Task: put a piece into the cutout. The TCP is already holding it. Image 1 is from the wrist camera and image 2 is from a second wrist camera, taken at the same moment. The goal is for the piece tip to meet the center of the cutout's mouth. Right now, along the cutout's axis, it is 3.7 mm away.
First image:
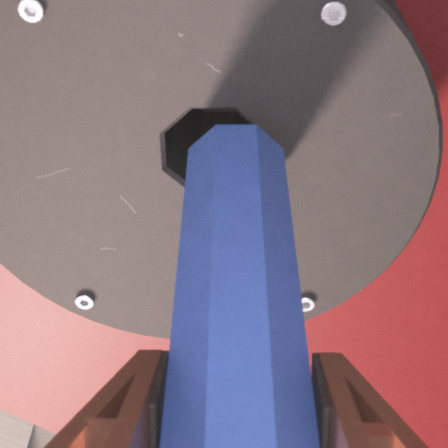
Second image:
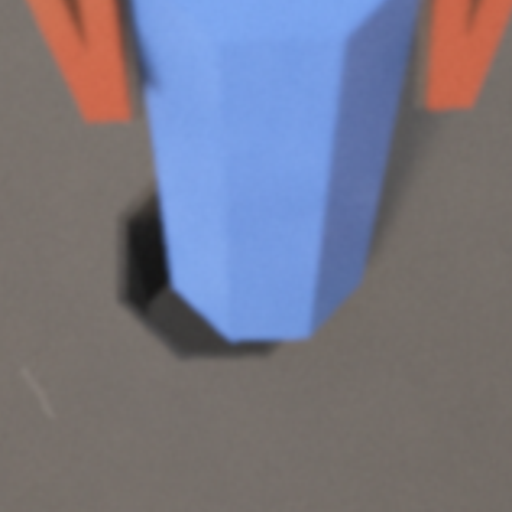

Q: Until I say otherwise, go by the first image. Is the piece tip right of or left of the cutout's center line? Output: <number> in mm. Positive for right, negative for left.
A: +5.0
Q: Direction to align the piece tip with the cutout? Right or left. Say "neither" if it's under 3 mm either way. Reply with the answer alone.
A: Left
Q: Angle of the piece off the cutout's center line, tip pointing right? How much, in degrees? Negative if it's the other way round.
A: -1.0
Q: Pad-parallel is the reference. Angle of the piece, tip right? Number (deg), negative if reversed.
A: -1.4
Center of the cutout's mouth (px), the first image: (213,152)
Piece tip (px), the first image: (235,164)
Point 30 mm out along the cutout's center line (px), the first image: (207,244)
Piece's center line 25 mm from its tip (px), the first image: (236,241)
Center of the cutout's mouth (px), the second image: (220,254)
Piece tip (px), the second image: (265,247)
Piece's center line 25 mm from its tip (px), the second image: (268,168)
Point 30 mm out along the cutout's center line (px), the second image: (210,162)
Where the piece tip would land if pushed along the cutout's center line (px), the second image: (266,257)
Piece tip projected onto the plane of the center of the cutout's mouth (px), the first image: (236,155)
